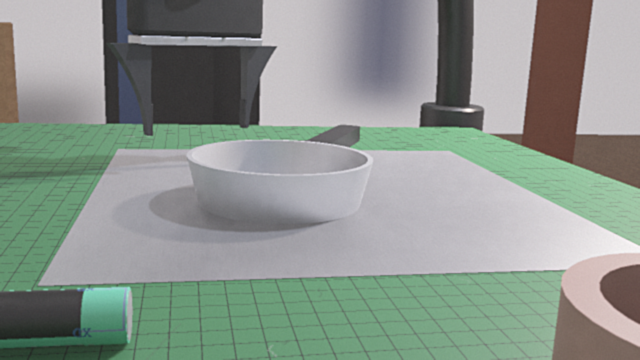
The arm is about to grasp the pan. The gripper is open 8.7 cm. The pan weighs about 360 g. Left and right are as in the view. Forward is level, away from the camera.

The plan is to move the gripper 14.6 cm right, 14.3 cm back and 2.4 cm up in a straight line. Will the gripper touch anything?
No
